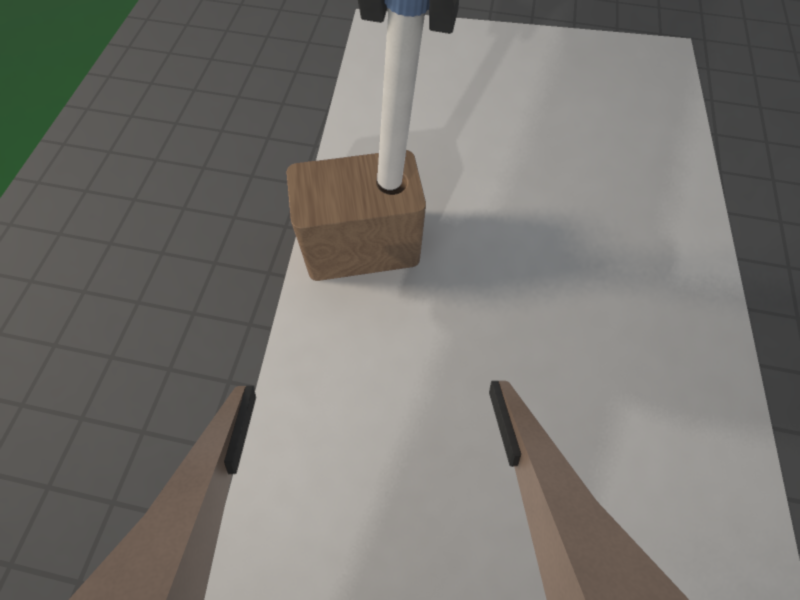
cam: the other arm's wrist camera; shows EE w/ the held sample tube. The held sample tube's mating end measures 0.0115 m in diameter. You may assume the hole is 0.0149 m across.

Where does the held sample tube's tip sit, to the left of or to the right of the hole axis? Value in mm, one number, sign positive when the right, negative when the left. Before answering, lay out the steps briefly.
Lower end at [389, 180], hole at [392, 182]
Gap along the axis ≈ 10.7 mm
Pushed straight in, it lands at [389, 195]
Its miss has a component of 2.6 px to the left
Scale that way ≈ 2.03 px/mm
Offset = 2.6 / 2.03 = 1.3 mm
Answer: -1.3
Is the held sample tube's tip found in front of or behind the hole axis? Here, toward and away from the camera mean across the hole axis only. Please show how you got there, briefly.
Lower end at [389, 180], hole at [392, 182]
Gap along the axis ≈ 10.7 mm
Pushed straight in, it lands at [389, 195]
Its miss has a component of 13.0 px toward the viewer
Scale that way ≈ 1.63 px/mm
Offset = 13.0 / 1.63 = 8.0 mm
Answer: in front
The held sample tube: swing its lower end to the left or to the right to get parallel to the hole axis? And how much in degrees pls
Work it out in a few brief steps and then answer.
Lower end at [389, 180]
50 mm back along its center line: [398, 93]
If it were straight, that would be at [389, 91]
The difference has a component of 9.2 px to the right
At about 2.69 px/mm, that's 9.2 / 2.69 = 3.4 mm
Its top leans asin(3.4 / 50) = 4° that way, so its lower end points to the left
Answer: right, 4 degrees
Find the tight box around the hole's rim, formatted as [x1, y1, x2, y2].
[377, 170, 407, 194]
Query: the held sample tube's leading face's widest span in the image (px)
22 px
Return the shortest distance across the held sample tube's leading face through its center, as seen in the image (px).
17 px
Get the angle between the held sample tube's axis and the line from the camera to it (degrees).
39 degrees
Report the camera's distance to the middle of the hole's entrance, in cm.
24.0 cm
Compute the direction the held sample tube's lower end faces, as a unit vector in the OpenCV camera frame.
[-0.07, 0.42, 0.91]
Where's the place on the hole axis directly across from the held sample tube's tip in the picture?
[392, 167]
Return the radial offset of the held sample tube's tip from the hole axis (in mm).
8.1 mm
